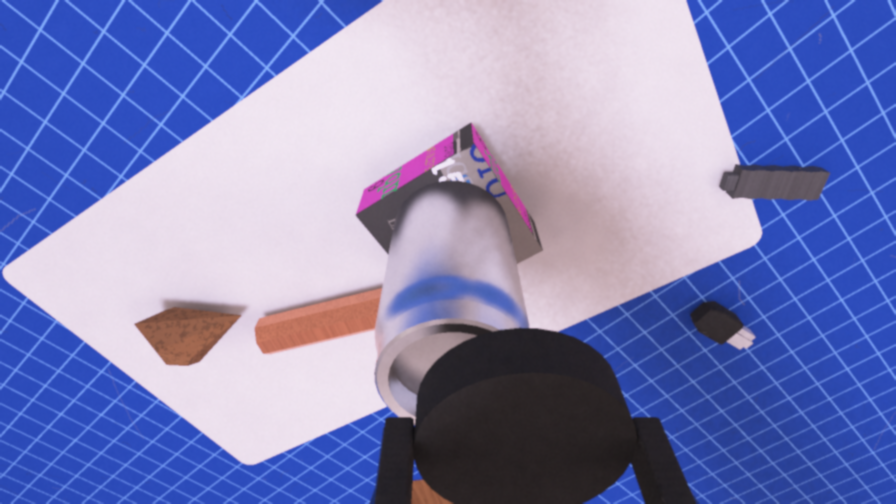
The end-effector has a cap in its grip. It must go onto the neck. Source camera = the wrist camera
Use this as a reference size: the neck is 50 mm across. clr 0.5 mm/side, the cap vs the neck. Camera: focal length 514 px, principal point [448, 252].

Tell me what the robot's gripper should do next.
Move the cap 18.1 mm to the left and 11.6 mm away from the viewer. Then slide it straight on.
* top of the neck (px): [452, 381]
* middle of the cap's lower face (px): [516, 404]
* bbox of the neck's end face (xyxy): [377, 323, 528, 432]
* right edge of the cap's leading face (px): [618, 398]
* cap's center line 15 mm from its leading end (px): [523, 452]
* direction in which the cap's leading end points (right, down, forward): [0.00, -0.53, 0.85]
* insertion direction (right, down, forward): [0.00, -0.53, 0.85]
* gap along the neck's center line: 20.8 mm
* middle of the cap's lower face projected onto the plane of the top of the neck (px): [509, 350]
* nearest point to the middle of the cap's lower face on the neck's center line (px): [453, 436]
